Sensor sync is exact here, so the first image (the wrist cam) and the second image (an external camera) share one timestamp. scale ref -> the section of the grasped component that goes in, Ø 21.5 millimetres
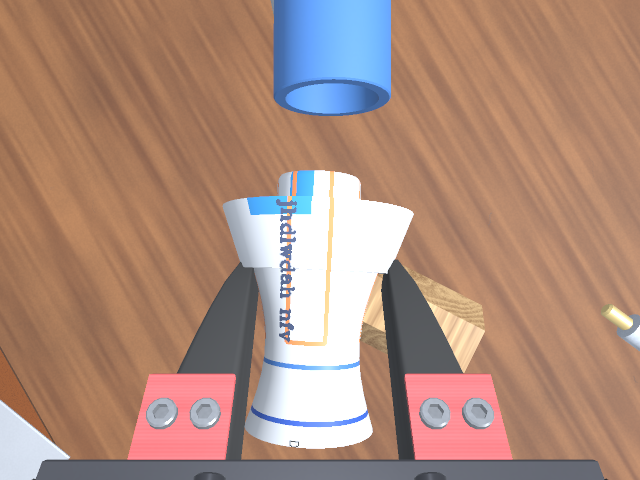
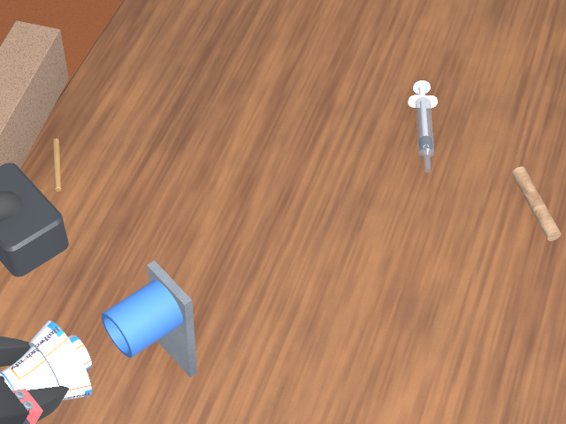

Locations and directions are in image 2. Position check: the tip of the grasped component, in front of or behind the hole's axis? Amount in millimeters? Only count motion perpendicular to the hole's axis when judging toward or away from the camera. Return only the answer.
0.7 mm behind
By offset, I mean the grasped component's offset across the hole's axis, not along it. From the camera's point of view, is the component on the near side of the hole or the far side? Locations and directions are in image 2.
The far side.
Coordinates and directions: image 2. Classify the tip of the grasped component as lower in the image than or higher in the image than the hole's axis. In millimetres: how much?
3.4 mm higher
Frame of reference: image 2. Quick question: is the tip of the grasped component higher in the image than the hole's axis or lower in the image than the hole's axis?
Higher
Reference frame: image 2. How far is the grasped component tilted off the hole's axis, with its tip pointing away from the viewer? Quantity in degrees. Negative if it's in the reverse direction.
1
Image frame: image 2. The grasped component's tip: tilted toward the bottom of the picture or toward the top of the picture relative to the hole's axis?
Down
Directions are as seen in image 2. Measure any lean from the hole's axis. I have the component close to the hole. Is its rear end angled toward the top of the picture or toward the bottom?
Top
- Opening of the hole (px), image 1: (332, 99)
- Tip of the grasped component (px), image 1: (319, 179)
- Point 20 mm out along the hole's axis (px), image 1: (332, 175)
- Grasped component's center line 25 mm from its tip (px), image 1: (315, 275)
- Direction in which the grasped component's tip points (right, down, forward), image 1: [0.04, -1.00, 0.08]
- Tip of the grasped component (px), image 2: (82, 350)
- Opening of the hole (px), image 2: (116, 335)
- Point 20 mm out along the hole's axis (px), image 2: (87, 354)
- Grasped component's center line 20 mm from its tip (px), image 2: (51, 368)
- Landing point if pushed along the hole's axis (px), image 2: (112, 330)
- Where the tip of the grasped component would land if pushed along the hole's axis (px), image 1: (319, 98)
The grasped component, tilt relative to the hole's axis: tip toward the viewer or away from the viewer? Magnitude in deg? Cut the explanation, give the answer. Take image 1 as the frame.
3° away
